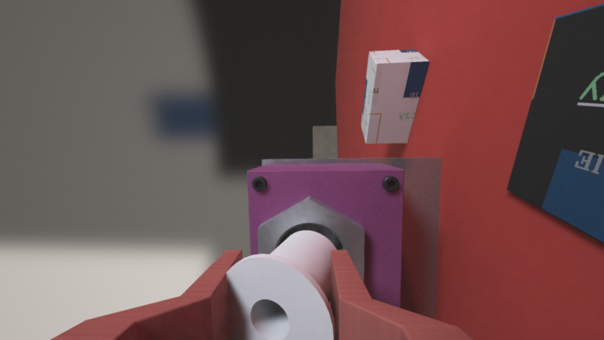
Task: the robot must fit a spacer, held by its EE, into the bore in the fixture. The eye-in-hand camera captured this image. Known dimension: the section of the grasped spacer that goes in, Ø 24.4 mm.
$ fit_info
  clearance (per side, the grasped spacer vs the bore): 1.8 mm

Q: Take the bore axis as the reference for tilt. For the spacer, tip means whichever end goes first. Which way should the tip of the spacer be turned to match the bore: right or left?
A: Left
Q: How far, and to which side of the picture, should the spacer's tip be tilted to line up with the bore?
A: 15° to the left
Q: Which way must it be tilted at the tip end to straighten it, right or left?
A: left
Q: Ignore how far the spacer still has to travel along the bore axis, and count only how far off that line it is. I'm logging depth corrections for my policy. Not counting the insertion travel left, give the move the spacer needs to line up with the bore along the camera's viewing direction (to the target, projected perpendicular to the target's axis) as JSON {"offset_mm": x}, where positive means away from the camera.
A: {"offset_mm": 0.8}
